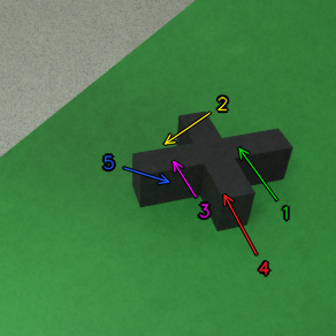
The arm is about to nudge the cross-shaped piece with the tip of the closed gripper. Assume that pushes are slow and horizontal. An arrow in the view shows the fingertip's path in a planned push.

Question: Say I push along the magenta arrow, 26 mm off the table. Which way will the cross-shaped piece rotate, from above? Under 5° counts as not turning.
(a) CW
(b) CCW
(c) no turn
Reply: a

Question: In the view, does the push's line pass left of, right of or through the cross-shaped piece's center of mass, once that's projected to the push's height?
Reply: Left of it

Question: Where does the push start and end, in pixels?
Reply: From (195, 197) to (173, 161)
